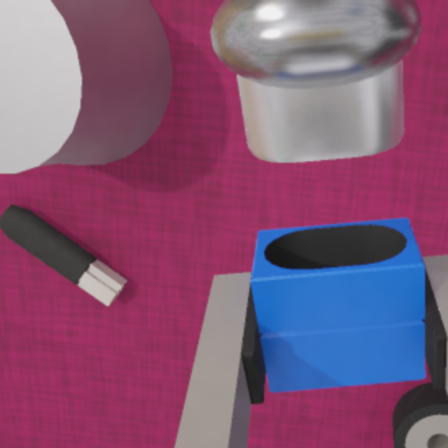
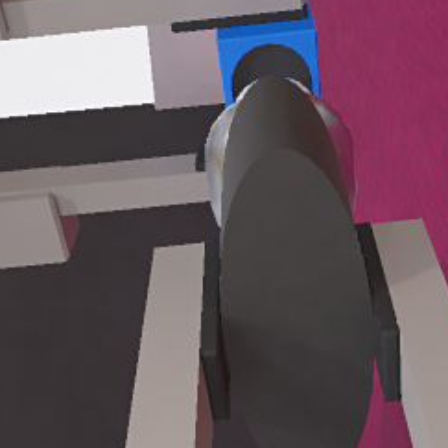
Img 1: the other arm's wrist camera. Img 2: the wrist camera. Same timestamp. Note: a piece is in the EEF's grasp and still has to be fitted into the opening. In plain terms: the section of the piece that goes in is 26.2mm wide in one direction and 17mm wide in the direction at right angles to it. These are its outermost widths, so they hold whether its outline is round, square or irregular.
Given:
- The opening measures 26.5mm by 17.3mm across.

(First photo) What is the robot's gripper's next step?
It's lined up and straight, so slide it straight in.

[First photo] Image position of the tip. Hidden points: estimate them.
(326, 144)

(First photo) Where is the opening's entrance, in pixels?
(335, 245)

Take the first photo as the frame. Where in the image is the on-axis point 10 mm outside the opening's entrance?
(330, 193)

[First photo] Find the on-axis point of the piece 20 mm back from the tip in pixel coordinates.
(314, 11)

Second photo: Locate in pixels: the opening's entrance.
(274, 105)

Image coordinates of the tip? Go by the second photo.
(277, 139)

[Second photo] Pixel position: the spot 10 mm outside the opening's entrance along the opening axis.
(275, 123)

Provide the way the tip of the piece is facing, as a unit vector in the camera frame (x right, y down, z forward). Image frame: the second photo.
[-0.05, -0.59, 0.80]

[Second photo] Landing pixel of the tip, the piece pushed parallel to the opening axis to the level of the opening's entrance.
(274, 105)

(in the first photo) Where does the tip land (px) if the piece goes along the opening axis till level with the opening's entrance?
(335, 245)
